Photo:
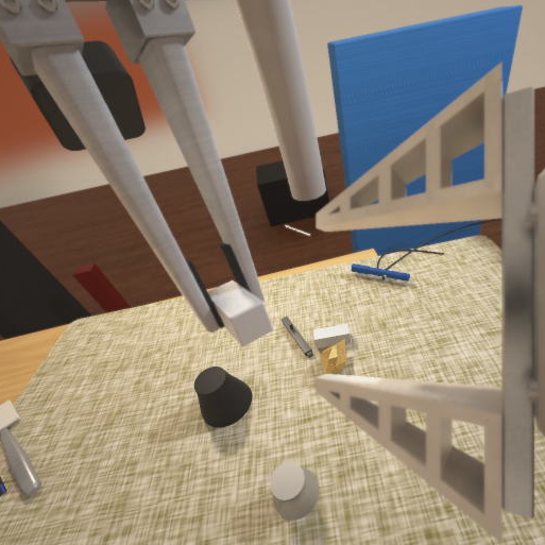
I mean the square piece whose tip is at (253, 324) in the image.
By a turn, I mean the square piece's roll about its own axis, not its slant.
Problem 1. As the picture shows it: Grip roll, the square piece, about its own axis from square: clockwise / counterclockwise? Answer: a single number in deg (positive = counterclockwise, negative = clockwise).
-2
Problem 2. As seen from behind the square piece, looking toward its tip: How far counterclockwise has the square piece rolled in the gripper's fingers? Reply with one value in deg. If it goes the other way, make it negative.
2
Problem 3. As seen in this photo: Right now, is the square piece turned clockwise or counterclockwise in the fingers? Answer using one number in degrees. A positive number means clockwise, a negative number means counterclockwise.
2
